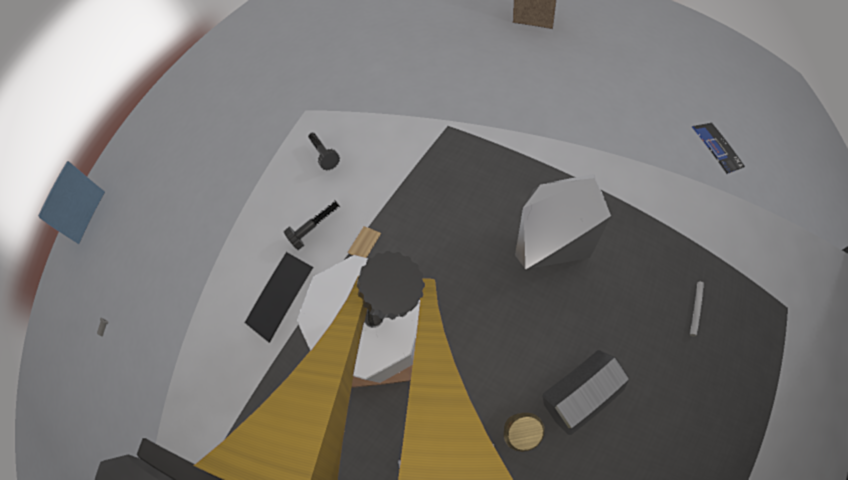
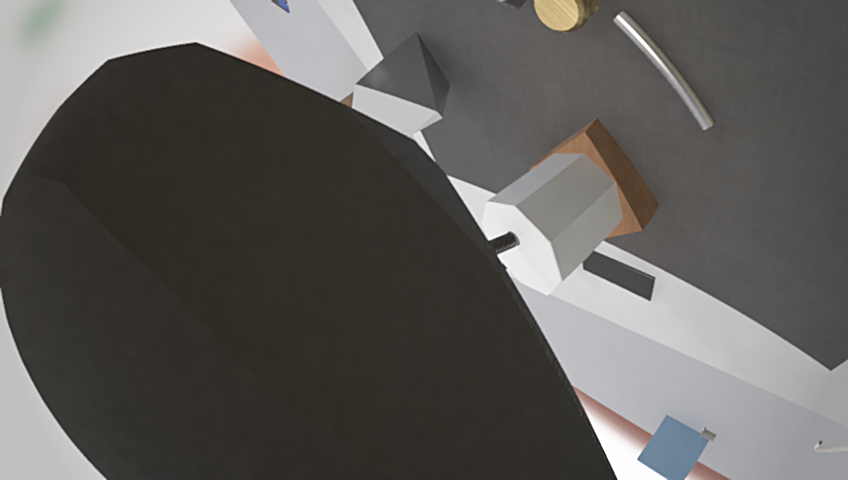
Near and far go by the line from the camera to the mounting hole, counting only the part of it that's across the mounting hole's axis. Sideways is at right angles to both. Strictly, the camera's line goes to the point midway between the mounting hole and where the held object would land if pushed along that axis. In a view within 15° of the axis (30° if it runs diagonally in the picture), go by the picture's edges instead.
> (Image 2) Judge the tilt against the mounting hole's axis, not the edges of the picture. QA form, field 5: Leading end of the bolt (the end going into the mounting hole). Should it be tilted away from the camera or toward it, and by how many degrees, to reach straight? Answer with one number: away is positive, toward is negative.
-5°

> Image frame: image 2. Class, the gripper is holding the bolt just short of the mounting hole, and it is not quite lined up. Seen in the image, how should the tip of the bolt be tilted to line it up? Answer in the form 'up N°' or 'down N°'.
up 13°

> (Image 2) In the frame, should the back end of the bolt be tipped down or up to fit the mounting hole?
down

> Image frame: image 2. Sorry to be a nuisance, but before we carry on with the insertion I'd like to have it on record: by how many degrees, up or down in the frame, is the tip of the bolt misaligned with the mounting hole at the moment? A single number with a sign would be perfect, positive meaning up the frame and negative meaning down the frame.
-13°
